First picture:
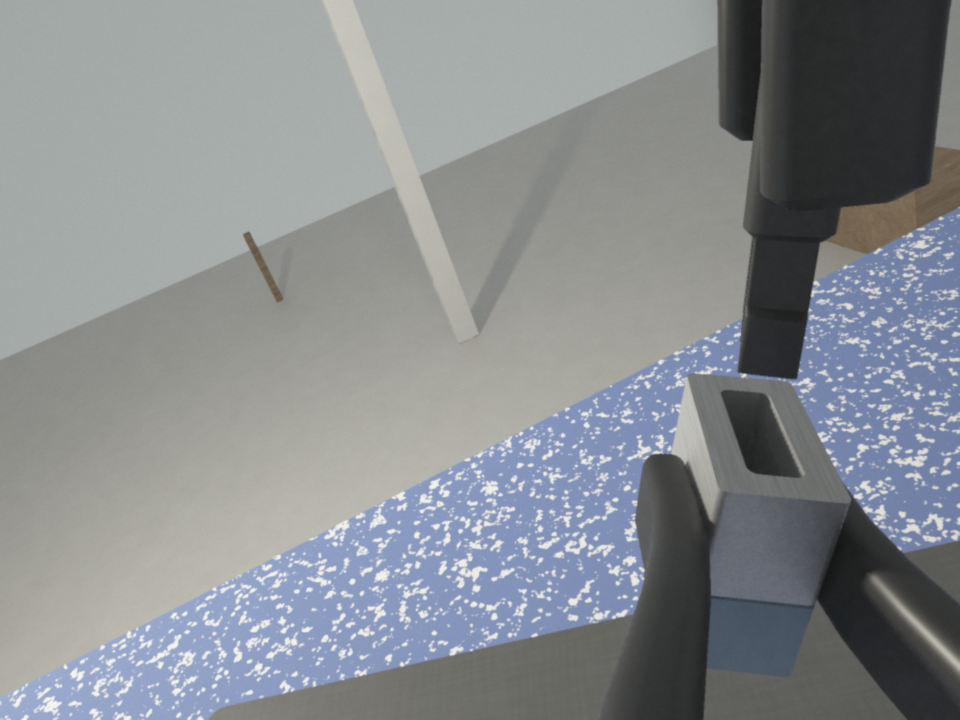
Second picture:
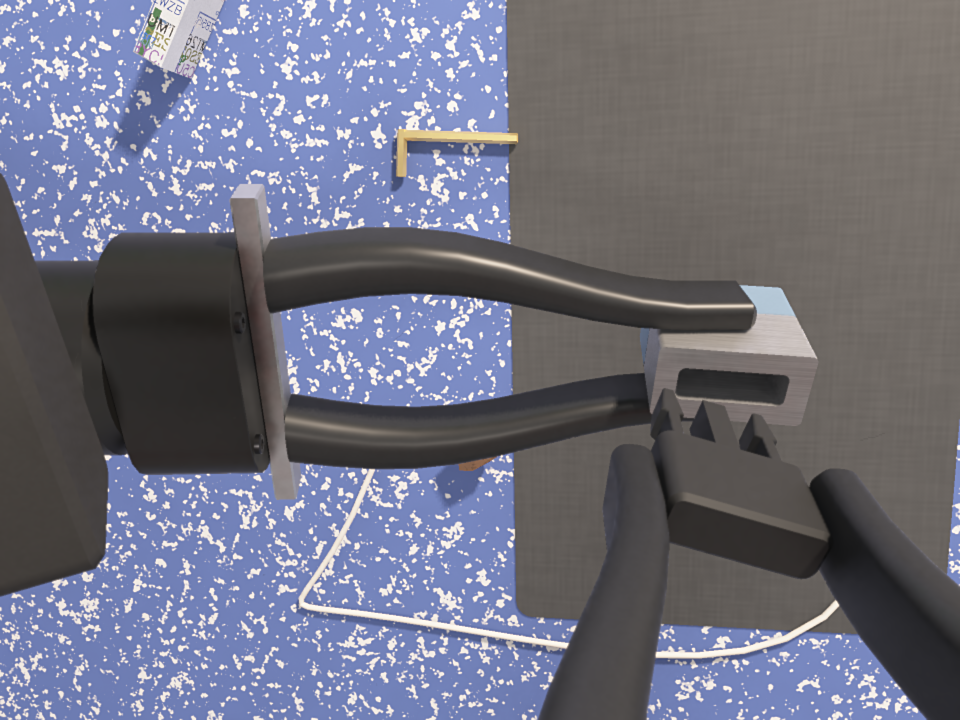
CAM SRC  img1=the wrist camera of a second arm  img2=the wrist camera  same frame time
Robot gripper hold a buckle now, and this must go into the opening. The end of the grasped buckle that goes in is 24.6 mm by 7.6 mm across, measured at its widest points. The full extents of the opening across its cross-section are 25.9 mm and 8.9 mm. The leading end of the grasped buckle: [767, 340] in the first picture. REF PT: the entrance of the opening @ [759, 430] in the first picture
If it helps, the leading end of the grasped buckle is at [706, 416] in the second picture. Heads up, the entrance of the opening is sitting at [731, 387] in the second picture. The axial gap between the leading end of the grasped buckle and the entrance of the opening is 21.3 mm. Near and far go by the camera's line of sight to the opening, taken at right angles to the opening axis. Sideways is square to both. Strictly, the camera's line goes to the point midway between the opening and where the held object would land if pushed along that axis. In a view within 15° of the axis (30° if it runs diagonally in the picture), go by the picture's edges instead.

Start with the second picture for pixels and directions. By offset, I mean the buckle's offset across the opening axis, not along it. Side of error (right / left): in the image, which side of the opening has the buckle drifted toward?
Left
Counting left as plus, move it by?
-7 mm
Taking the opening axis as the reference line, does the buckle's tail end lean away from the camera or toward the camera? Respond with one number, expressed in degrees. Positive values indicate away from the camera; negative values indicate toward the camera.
-5
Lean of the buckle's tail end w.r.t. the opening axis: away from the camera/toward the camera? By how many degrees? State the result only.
Toward, 5°
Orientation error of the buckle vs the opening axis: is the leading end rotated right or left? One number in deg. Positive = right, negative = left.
-2
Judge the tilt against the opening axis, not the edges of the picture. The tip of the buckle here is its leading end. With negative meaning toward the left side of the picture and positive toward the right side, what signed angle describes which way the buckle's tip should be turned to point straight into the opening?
+2°
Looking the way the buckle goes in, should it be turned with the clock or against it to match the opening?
Against it
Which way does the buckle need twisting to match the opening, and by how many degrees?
Counterclockwise, 13°
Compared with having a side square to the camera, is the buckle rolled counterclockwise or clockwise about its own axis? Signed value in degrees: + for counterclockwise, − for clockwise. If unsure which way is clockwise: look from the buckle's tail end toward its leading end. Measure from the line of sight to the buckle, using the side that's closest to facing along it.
-36
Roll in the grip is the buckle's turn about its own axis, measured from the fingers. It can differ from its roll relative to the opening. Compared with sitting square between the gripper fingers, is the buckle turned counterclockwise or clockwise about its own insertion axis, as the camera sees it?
Clockwise
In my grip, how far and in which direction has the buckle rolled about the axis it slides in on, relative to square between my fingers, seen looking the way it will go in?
10° clockwise
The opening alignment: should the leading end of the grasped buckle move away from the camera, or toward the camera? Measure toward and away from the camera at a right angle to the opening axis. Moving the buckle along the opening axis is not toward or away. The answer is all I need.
Away
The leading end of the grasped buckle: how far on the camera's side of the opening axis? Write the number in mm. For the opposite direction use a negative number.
+9
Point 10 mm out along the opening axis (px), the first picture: [772, 378]
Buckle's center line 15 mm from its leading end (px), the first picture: [782, 241]
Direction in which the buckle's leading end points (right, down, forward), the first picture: [0.04, 0.88, 0.47]
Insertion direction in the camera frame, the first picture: [-0.05, 0.88, 0.48]
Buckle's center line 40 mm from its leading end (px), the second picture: [742, 534]
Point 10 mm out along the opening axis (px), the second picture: [738, 411]
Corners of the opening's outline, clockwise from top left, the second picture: [679, 367], [791, 375], [782, 406], [673, 398]
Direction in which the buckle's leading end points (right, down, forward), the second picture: [0.11, -0.43, 0.90]
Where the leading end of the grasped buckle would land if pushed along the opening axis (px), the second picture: [693, 364]
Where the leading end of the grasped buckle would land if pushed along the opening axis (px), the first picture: [737, 460]
